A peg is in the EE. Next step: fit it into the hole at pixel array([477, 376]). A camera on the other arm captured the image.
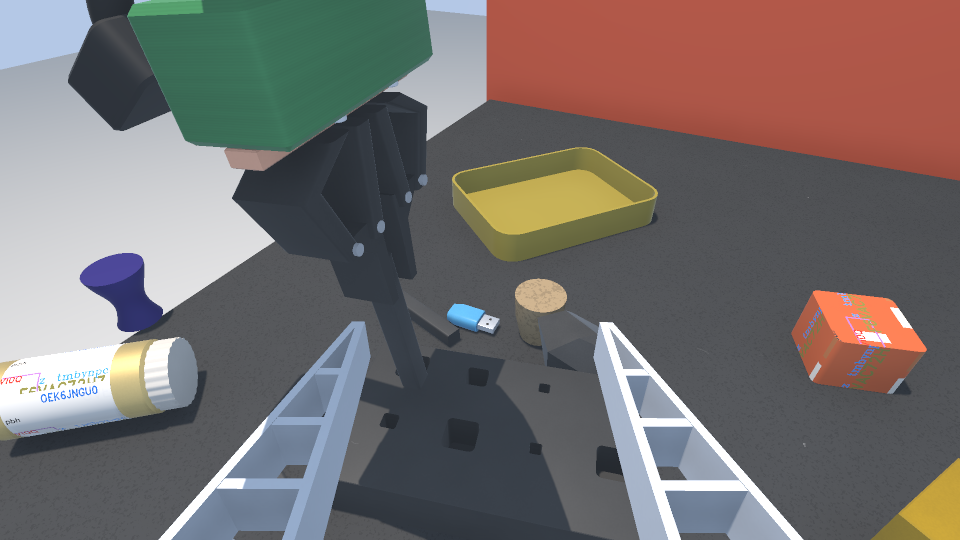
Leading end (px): (415, 379)
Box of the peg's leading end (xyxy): [401, 369, 428, 390]
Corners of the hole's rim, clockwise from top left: (469, 366), (490, 370), (485, 387), (463, 383)
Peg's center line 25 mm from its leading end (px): (405, 351)
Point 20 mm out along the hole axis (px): (476, 352)
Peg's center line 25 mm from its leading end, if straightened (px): (410, 347)
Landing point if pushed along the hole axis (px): (416, 393)

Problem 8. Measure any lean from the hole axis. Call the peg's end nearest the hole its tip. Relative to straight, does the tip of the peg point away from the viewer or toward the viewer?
away

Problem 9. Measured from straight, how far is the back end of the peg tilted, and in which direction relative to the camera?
5°, toward the camera

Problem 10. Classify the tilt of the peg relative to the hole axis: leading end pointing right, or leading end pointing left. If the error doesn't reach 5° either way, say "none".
Right

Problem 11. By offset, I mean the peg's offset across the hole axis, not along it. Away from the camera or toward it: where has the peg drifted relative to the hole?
Toward it

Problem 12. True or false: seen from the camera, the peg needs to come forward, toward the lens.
False
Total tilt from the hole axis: 8°
